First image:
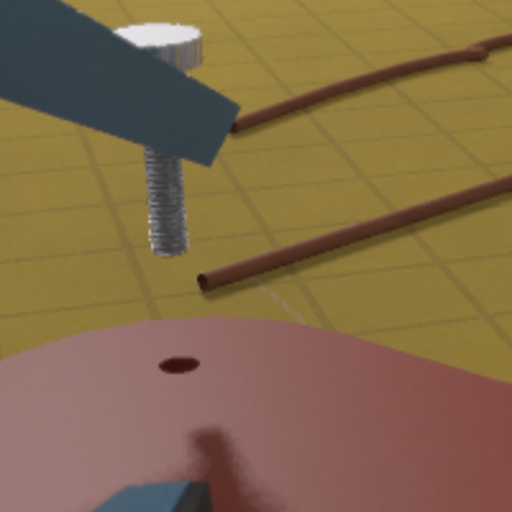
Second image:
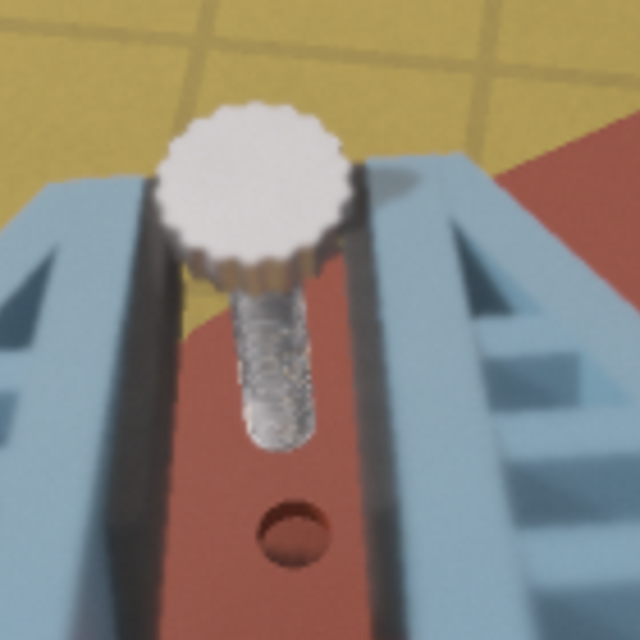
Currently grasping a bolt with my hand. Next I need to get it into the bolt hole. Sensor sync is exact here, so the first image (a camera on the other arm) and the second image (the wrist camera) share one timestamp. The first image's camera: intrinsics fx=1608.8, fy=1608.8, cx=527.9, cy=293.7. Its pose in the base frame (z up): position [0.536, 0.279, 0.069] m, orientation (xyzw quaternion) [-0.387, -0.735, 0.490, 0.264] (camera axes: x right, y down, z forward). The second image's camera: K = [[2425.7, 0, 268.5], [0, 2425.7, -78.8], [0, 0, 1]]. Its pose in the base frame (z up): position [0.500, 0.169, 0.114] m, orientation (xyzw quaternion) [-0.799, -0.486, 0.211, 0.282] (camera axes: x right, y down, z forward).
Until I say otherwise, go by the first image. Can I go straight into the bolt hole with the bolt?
Yes. It's lined up and straight, so push it straight in.
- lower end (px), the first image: [170, 251]
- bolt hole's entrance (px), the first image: [179, 365]
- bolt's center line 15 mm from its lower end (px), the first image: [156, 69]
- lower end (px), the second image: [281, 422]
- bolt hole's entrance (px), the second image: [294, 534]
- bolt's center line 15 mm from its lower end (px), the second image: [258, 221]
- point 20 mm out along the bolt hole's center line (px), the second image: [266, 296]
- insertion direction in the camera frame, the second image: [0.06, 0.66, 0.75]
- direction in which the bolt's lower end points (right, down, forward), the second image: [0.06, 0.66, 0.75]
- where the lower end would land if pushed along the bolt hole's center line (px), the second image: [294, 534]
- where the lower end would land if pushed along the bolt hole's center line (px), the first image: [179, 365]
